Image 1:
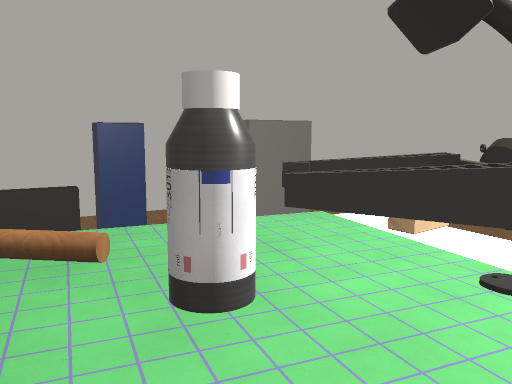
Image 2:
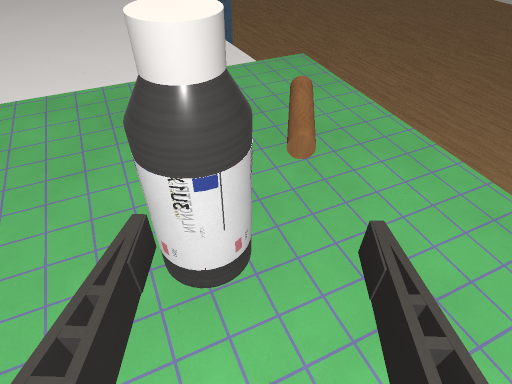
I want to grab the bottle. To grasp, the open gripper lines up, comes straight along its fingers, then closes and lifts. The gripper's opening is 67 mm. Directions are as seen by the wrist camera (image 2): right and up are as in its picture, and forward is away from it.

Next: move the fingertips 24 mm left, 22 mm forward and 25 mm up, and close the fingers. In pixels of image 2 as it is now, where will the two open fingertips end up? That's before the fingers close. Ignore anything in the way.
(107, 160) and (281, 164)

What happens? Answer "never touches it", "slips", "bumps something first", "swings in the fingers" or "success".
success

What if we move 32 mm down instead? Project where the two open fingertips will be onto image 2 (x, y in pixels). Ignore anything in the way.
(152, 332) and (363, 338)

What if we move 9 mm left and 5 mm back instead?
(117, 232) and (338, 239)

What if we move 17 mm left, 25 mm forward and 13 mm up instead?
(129, 190) and (299, 194)

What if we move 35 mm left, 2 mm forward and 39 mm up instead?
(45, 110) and (251, 115)

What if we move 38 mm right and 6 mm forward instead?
(270, 229) and (471, 234)

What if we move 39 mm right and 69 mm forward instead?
(267, 215) and (394, 219)
